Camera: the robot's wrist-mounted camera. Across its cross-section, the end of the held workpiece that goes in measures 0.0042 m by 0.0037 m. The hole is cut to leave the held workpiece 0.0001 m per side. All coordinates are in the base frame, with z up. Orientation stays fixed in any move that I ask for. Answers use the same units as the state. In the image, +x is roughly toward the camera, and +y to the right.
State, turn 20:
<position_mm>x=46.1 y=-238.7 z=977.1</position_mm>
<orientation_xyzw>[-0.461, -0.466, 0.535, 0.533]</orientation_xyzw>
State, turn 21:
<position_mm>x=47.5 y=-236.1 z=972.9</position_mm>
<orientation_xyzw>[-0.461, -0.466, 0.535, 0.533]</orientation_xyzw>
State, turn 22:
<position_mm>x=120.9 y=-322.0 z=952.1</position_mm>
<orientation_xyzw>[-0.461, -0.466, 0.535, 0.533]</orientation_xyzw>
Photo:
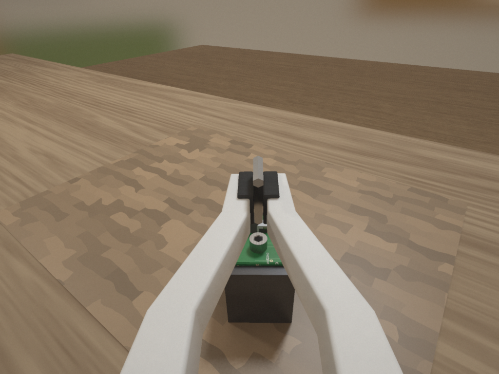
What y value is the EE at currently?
-322.0 mm

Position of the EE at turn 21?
x=47.5 y=-236.1 z=972.9

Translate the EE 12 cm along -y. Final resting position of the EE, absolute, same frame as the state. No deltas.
x=120.9 y=-442.0 z=952.1

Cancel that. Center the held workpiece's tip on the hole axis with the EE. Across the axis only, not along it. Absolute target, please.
x=113.2 y=-322.2 z=952.1
